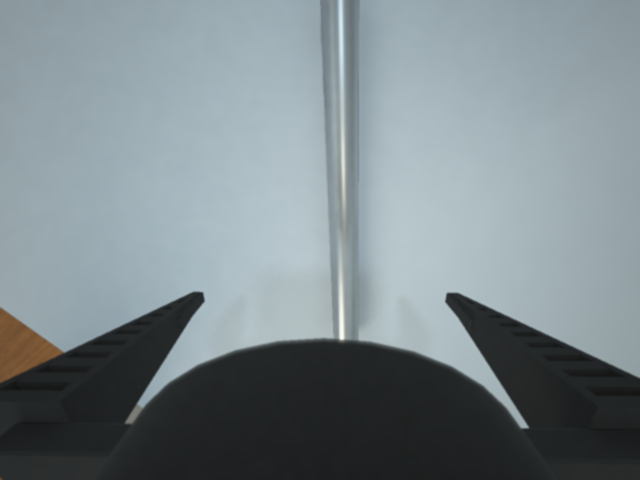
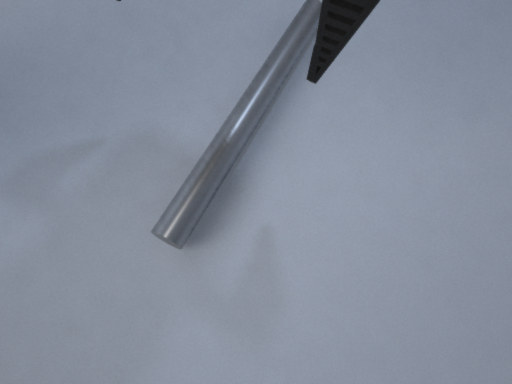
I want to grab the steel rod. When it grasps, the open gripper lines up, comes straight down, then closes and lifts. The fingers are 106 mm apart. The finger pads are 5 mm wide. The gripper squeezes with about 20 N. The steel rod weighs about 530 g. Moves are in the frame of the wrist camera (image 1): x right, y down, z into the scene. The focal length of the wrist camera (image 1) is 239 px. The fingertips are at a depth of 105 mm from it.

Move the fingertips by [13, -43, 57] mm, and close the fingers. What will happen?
It's held firmly, and lifts cleanly.

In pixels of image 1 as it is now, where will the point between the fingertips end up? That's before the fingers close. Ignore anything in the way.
[342, 213]

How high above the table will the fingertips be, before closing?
6 mm

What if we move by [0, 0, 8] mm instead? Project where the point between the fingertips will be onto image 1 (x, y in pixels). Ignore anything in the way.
[323, 292]

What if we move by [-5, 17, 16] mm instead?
[313, 321]

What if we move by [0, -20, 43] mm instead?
[322, 247]

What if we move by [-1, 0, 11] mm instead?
[321, 291]
